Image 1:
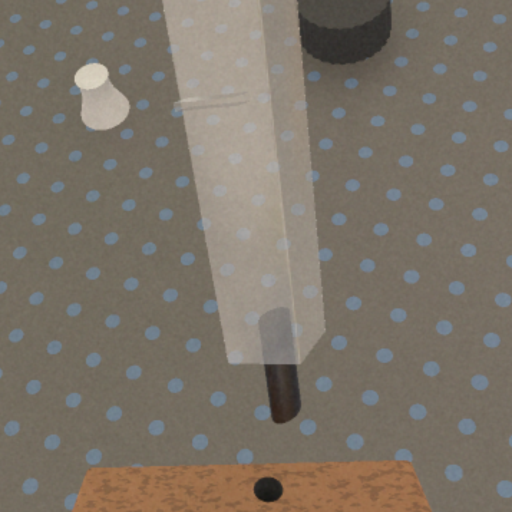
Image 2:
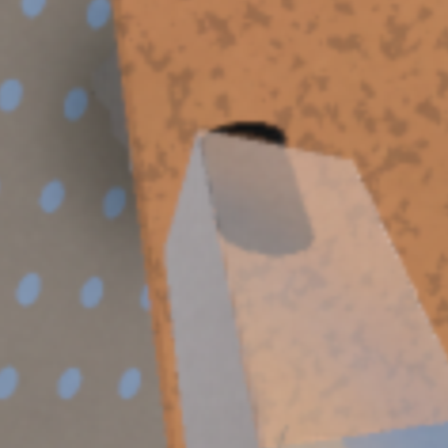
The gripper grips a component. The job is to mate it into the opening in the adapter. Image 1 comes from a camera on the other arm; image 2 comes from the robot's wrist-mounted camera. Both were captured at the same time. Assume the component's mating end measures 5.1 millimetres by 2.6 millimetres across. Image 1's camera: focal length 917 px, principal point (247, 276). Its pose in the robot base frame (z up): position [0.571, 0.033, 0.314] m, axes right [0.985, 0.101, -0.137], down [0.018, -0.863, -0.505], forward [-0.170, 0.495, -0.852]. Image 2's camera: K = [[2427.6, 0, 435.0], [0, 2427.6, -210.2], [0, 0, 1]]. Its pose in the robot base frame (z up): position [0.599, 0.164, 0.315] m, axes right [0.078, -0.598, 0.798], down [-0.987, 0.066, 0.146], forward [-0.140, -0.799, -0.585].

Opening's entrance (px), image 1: (268, 489)
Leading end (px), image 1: (286, 412)
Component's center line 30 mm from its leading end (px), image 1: (245, 100)
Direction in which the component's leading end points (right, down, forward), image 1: [0.13, 0.95, 0.28]
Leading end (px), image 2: (244, 155)
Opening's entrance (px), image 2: (240, 145)
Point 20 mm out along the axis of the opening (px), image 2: (258, 262)
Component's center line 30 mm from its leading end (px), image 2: (320, 427)
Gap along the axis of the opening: 8.1 mm
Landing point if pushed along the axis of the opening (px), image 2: (238, 113)
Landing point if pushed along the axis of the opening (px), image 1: (287, 489)

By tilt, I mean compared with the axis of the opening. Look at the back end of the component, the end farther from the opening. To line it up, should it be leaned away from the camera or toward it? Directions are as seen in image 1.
Away

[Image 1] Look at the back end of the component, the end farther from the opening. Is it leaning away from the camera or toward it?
Toward it

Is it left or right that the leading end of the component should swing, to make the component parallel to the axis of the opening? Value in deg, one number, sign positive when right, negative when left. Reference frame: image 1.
-6

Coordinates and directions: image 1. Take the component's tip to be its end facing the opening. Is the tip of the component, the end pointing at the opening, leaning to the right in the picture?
Yes

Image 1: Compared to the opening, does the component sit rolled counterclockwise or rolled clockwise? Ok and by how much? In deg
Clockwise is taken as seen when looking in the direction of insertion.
Clockwise, 21 degrees

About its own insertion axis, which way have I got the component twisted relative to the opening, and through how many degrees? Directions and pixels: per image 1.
Clockwise, through 21 degrees.

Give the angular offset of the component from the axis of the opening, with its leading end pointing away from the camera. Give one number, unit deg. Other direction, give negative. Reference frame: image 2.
-6

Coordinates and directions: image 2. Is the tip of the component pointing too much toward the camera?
Yes
